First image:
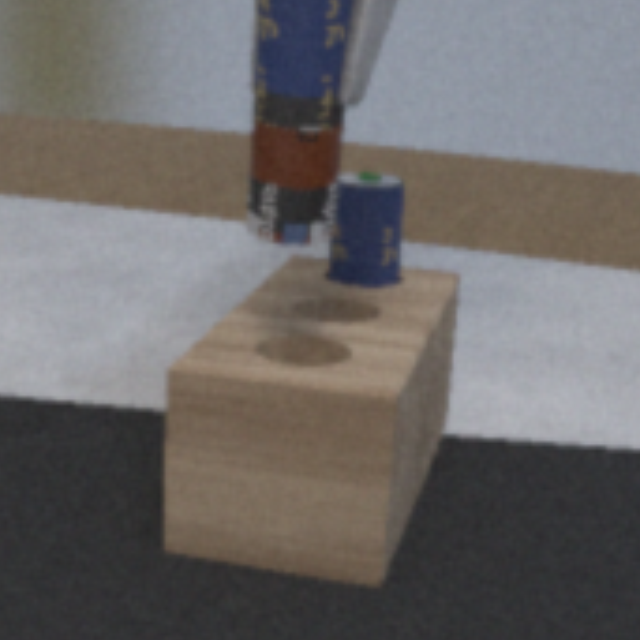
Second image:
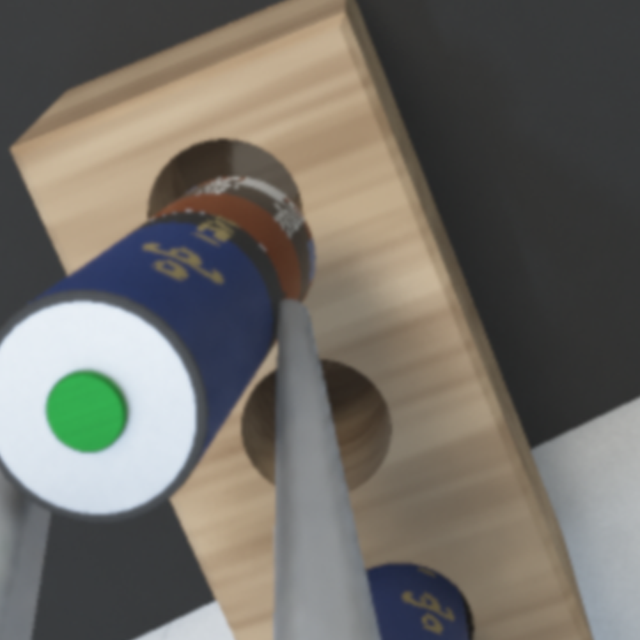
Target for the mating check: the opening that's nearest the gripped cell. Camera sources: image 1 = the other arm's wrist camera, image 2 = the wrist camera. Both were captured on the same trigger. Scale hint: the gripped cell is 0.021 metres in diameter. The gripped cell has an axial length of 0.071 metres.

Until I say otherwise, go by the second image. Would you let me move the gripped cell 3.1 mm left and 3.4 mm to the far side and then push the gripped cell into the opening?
Not yet. Tilt the gripped cell's rear end 8° right and 4° to the far side, pivoting on its tip. Then make that move, and slide it straight in.
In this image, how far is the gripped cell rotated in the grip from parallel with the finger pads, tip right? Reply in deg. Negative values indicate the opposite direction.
9
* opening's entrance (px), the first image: [304, 350]
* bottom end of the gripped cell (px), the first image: [290, 230]
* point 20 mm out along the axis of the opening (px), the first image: [307, 270]
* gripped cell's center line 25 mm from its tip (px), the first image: [297, 128]
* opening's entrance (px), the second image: [224, 215]
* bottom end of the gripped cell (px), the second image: [236, 256]
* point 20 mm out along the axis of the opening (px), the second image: [213, 253]
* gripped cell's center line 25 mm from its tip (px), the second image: [197, 297]
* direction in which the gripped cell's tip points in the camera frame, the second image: [0.21, -0.20, 0.96]
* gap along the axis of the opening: 29.5 mm
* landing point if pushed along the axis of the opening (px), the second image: [250, 199]
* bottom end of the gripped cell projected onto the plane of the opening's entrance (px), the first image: [285, 349]
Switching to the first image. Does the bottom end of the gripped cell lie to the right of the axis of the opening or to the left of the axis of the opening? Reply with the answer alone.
left
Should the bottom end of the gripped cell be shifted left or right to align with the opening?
right
